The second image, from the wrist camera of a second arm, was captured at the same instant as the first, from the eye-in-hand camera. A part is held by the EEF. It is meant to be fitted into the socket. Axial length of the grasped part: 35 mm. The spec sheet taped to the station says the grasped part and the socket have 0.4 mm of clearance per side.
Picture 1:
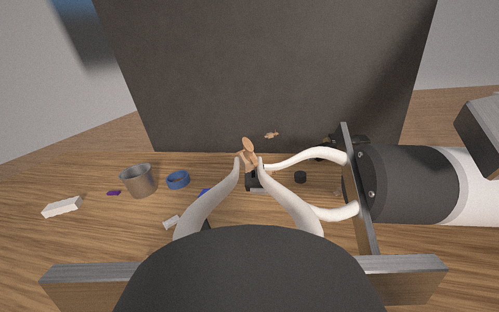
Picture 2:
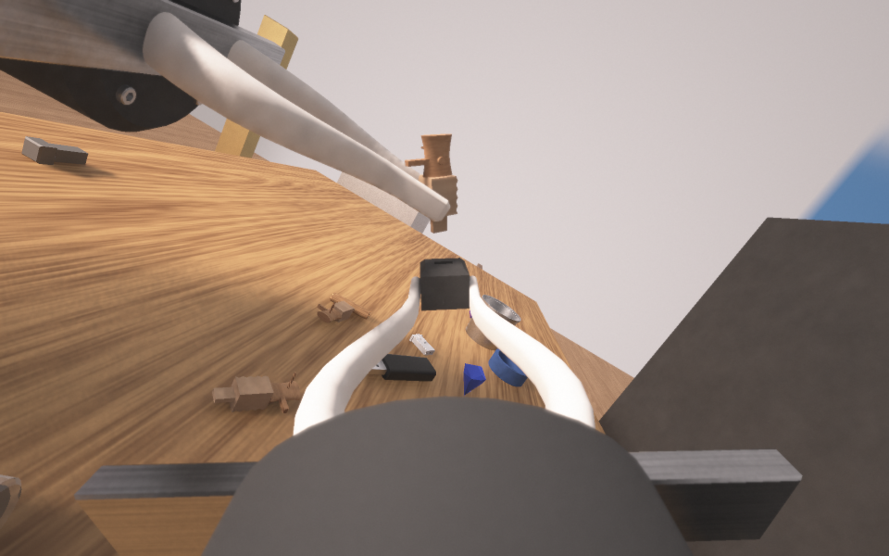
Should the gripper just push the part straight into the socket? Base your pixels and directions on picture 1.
Not yet. Tilt the part's back end 5 deg left, pivoting on its tip. Roll it 27 deg clockwise, as seen from its back end. Shift the part 3 mm right and 1 mm away from the camera. Then push it straight in.
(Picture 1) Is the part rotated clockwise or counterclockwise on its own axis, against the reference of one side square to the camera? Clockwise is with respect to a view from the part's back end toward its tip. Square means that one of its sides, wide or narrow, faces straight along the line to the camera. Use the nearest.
Counterclockwise
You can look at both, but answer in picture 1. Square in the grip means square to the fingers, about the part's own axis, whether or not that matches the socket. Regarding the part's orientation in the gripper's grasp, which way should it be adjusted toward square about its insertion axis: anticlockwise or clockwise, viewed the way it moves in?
Clockwise
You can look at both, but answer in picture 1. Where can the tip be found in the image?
(248,168)
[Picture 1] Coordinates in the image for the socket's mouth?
(253,173)
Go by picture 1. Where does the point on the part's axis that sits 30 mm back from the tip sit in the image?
(247,148)
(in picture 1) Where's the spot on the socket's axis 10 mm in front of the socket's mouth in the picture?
(252,168)
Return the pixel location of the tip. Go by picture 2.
(439,231)
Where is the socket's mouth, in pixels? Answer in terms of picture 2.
(443,262)
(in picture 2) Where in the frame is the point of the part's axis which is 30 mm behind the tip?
(437,148)
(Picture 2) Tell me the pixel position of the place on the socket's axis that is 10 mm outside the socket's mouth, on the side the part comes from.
(442,237)
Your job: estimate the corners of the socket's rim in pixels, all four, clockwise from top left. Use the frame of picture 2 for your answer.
(434,261), (452,261), (452,263), (434,264)
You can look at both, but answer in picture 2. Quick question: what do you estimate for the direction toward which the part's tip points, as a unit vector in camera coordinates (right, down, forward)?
[0.01, 0.89, 0.46]
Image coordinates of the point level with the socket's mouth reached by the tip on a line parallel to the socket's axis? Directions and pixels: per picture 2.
(439,260)
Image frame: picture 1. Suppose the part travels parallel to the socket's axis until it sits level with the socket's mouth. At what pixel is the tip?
(249,175)
